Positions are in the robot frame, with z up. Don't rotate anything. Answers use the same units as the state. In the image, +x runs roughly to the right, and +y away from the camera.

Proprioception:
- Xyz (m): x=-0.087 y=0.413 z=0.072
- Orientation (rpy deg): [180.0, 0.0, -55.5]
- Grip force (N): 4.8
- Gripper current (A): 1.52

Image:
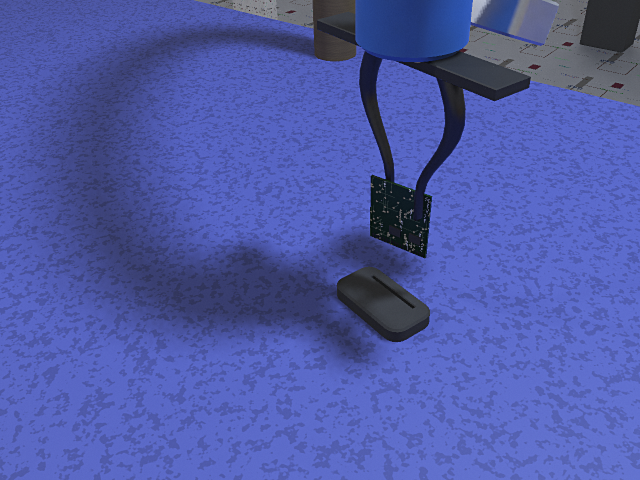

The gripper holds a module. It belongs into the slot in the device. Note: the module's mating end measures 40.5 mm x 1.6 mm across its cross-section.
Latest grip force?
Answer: 4.8 N
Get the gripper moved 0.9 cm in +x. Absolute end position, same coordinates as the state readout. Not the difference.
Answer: x=-0.078 y=0.413 z=0.072
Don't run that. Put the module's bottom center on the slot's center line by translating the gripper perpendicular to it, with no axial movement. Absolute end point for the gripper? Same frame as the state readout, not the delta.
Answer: x=-0.090 y=0.406 z=0.072
